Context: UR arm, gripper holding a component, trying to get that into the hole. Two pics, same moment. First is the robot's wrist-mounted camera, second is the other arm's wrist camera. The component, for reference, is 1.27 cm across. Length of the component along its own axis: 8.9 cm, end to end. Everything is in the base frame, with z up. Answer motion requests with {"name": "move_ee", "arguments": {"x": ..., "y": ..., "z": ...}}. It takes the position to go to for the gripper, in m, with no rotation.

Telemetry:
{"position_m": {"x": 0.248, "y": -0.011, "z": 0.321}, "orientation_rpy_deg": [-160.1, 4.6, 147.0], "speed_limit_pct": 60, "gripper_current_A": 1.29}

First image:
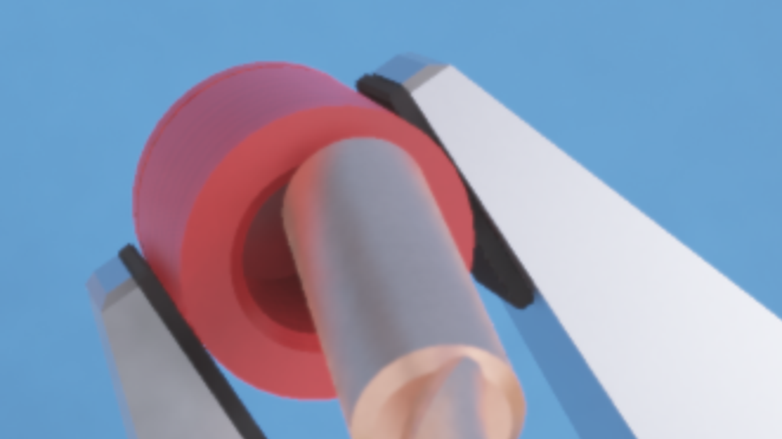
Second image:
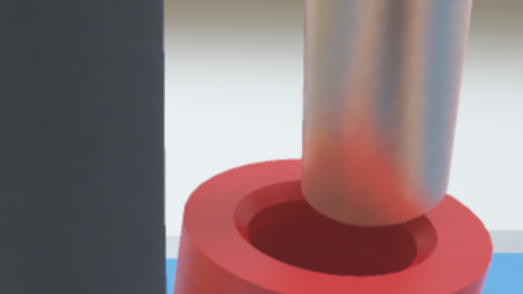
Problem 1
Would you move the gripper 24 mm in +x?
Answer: {"name": "move_ee", "arguments": {"x": 0.272, "y": -0.011, "z": 0.321}}
